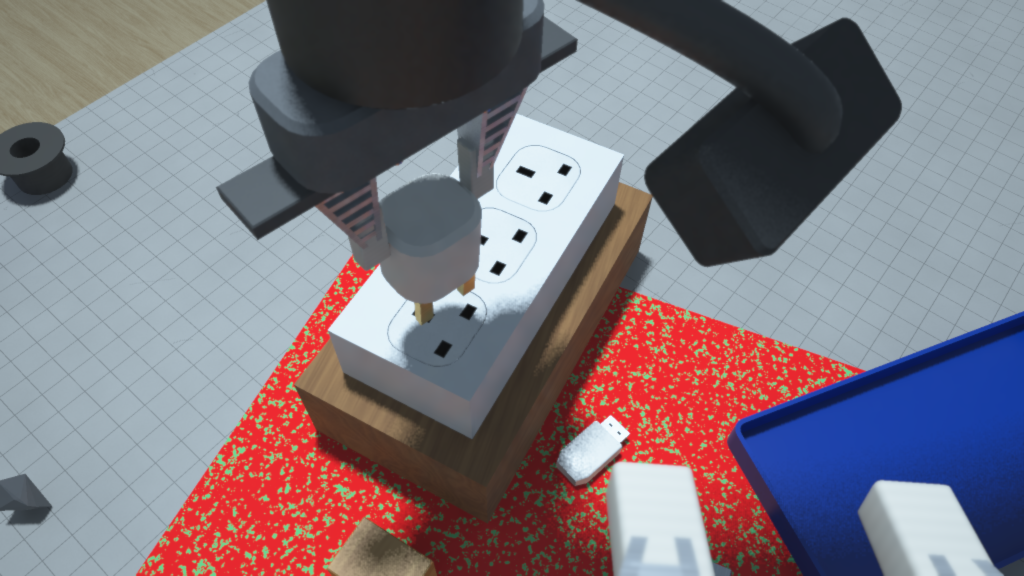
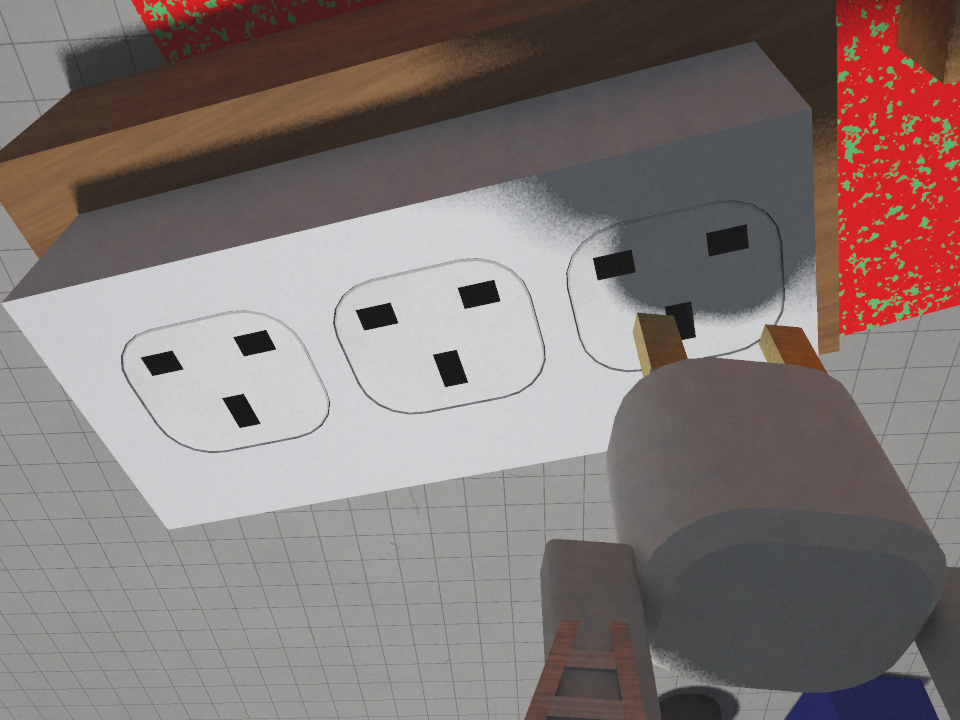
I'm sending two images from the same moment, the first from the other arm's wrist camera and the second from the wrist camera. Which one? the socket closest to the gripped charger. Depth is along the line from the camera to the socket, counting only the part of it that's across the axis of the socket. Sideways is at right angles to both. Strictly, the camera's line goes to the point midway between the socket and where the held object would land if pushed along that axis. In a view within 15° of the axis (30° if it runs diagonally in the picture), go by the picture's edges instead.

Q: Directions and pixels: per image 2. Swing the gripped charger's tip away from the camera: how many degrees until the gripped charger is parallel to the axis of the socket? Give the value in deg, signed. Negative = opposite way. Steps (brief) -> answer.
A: If it were straight, the gripped charger would be seen about 41° from end-on
It's seen about 37° from end-on
Its rear end leans 41 - 37 = 4° toward the camera, so its tip points away from the camera
So: -4
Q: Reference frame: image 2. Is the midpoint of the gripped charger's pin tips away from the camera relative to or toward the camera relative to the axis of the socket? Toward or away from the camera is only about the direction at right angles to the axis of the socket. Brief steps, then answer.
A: Image 2: tip at (702, 373), socket at (676, 292)
Image 1: tip at (431, 289), socket at (437, 321)
Let g be the gap along the axis, d the offset away from image 2's camera, and s the offset to the right in image 2
s ≈ 0.1 mm
In image 2 it looks 15.1 mm out along the axis: 0.57 g + 0.82 d = 15.1
In image 1 it looks -0.9 mm across the axis (right is positive): -0.87 d - 0.5 s = -0.9
Solving: g = 25.1 mm, d = 1.0 mm
So: away
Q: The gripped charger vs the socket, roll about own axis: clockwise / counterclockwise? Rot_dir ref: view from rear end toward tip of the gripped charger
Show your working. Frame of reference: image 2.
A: Across its tip, its midline runs from (624, 366) to (780, 380)
Matched to the socket, that would run from (623, 388) to (784, 357)
So it's rolled about 20° clockwise
So: clockwise
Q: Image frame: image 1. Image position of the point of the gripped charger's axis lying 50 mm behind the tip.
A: (428, 215)
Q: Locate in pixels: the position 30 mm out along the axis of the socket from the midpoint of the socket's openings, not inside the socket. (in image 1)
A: (432, 283)
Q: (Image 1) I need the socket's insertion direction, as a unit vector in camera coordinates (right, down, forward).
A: [-0.01, 0.56, 0.83]
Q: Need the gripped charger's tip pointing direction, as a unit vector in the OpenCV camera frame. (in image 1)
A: [-0.07, 0.54, 0.84]
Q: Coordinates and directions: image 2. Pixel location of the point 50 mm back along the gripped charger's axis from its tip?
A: (780, 597)
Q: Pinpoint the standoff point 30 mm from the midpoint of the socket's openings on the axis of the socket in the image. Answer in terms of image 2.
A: (706, 387)
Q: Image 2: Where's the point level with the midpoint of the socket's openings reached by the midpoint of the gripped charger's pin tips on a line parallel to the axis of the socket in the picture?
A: (677, 296)
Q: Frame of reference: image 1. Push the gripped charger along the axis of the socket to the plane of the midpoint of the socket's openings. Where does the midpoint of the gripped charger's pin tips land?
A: (435, 320)
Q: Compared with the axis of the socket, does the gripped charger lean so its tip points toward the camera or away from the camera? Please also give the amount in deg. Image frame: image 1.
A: away, 2 degrees
